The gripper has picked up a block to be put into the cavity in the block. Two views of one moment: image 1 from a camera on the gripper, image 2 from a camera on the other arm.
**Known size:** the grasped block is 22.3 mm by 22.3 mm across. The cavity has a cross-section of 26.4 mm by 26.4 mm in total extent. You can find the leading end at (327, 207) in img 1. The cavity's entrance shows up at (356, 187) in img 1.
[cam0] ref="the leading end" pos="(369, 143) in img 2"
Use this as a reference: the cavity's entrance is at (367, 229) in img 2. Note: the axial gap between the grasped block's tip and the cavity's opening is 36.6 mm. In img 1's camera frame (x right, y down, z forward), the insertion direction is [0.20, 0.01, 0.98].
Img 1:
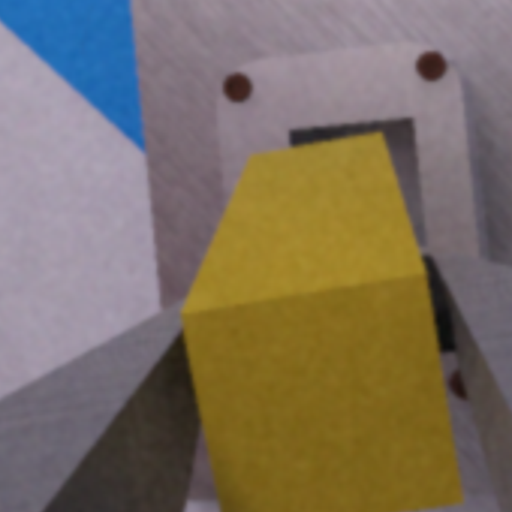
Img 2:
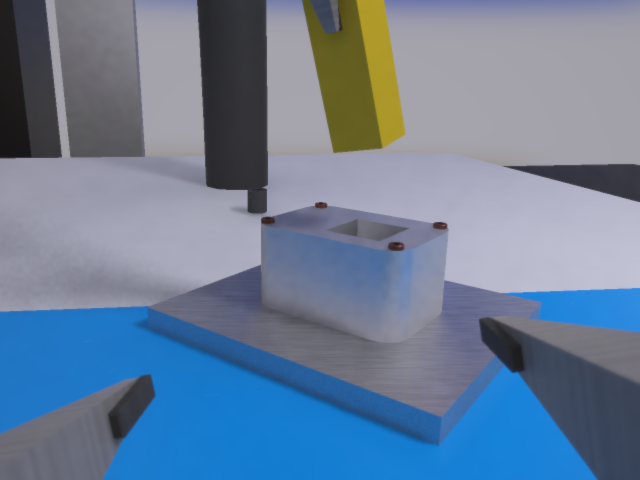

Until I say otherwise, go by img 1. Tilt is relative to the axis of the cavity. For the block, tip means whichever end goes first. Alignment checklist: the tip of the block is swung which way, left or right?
left
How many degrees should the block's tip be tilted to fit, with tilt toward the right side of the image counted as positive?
11°
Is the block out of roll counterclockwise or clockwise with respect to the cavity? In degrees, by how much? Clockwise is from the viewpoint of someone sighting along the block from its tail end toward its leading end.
counterclockwise, 3°
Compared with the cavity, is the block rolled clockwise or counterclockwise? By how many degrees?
counterclockwise, 3°
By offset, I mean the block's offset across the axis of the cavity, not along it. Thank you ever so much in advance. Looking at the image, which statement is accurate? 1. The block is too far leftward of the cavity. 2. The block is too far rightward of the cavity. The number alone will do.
2
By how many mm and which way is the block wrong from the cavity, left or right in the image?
1.4 mm right
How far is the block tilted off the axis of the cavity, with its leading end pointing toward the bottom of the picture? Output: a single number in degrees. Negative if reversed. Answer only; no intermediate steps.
-8
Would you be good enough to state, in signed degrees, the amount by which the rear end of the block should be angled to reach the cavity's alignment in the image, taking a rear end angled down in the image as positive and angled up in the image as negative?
-8°
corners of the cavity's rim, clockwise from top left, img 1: (288, 129), (413, 117), (427, 246), (301, 255)
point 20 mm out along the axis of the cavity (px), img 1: (338, 197)
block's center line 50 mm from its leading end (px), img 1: (325, 315)
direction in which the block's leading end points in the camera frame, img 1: [0.00, -0.13, 0.99]
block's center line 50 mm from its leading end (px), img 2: (346, 15)
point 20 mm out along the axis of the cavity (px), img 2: (370, 183)
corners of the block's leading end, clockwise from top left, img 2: (333, 153), (358, 139), (405, 134), (382, 148)
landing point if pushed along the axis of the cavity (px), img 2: (366, 229)
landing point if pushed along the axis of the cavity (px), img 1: (363, 187)
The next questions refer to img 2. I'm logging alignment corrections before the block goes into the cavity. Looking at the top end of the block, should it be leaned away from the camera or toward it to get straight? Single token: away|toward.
away
